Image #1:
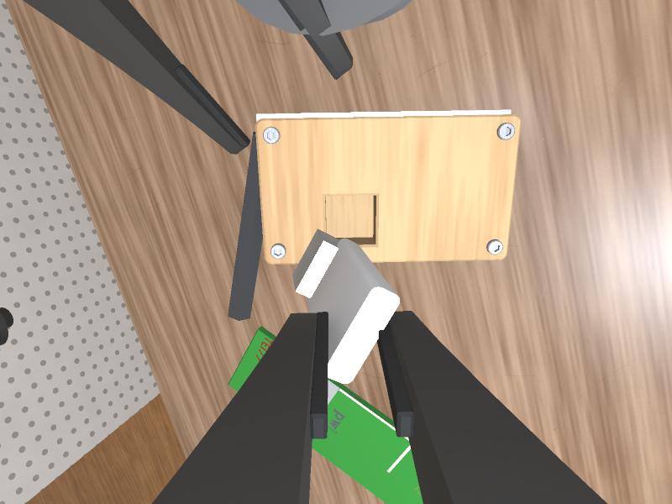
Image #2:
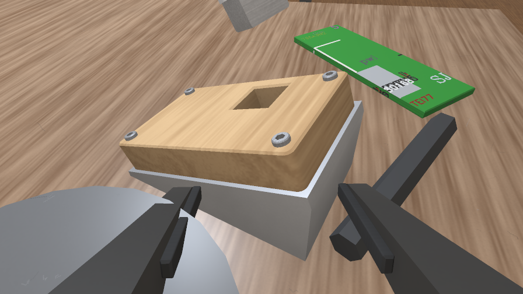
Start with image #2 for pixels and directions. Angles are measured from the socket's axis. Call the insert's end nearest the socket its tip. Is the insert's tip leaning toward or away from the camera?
It's leaning toward the camera.
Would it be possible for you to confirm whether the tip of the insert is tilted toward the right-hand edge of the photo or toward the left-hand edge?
It is tilted toward the right-hand edge.
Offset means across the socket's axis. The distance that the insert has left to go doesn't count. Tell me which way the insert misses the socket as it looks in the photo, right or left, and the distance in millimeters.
Right, 11 millimeters
